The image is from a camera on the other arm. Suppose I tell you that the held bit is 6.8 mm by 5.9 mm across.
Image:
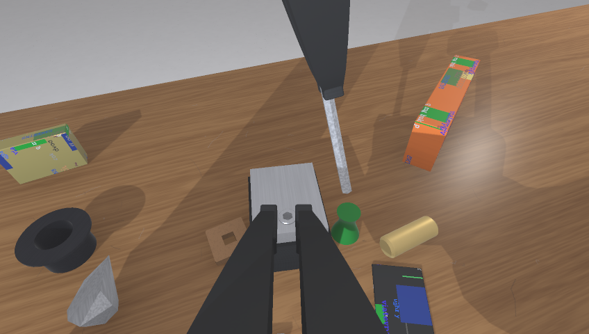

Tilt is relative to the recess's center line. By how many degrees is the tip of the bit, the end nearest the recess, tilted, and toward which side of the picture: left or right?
14.5° to the right

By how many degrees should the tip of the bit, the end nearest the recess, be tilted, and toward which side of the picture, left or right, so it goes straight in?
14.5° to the left

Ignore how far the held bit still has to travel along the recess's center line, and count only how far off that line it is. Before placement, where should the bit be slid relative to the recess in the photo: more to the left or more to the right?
It should be slid more to the left.

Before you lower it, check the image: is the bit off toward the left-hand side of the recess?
No

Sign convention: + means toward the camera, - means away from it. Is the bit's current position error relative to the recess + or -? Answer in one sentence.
The error is -.

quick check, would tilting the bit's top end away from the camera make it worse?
yes

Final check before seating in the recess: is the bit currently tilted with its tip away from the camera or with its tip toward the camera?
It is tilted with its tip 13.2° toward the camera.

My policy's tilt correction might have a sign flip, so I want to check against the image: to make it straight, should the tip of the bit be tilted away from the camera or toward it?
The tip should be tilted away from the camera.
